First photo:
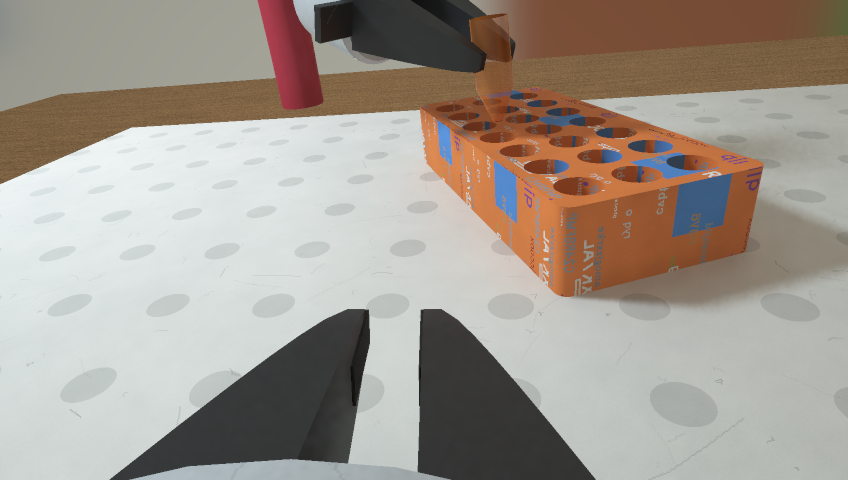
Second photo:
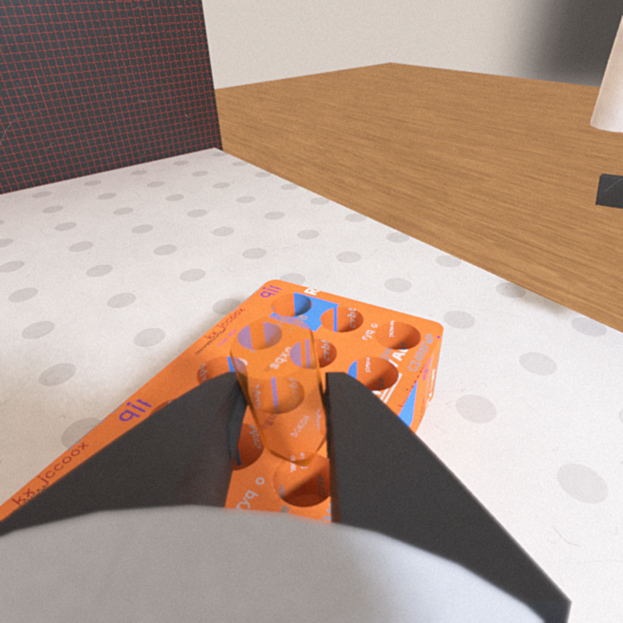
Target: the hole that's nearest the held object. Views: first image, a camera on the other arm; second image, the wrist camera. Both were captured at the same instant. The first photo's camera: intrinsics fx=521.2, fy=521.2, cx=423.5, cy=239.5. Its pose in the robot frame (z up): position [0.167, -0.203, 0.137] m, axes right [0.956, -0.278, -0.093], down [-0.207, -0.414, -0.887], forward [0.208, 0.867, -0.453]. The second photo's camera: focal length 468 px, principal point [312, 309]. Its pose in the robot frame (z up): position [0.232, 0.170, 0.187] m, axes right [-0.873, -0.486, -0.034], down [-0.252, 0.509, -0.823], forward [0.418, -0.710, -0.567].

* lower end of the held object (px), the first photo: [498, 121]
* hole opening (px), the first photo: [498, 137]
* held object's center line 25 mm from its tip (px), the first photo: [493, 77]
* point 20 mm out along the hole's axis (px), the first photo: [497, 104]
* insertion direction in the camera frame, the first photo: [0.09, 0.89, 0.45]
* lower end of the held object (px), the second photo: [303, 459]
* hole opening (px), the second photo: [305, 478]
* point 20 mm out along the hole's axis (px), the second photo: [302, 440]
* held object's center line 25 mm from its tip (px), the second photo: [292, 418]
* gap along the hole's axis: 10 mm
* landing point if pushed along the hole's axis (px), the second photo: [305, 477]
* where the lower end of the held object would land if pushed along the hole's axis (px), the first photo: [498, 137]
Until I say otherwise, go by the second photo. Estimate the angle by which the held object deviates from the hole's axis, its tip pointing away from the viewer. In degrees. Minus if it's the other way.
8
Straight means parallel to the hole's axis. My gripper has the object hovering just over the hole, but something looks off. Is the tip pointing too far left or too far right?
Too far right.
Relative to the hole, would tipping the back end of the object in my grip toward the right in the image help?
Yes
